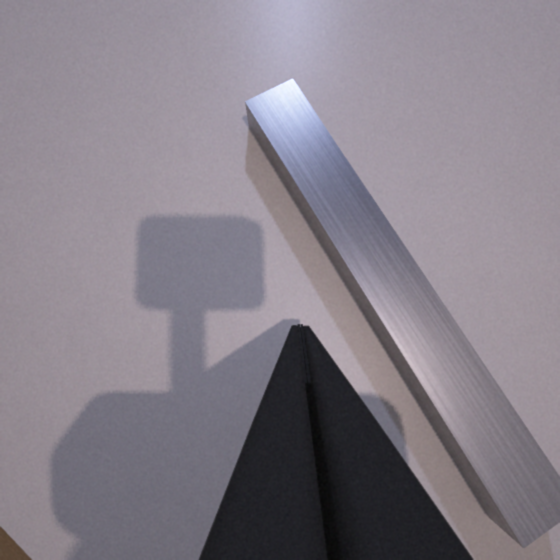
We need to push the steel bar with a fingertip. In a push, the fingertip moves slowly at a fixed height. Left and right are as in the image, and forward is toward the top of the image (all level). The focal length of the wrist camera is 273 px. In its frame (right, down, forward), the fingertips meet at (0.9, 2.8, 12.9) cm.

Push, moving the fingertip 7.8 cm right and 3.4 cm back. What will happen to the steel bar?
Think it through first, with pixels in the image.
The push goes from (299, 338) to (474, 415).
In the image, it goes mostly right.
The center of mass is at (383, 280).
The push's line passes below the center of mass.
Pushing right, below the center of mass, turns it counterclockwise.
Answer: It slides, and turns counterclockwise by about 10° (seen from above).
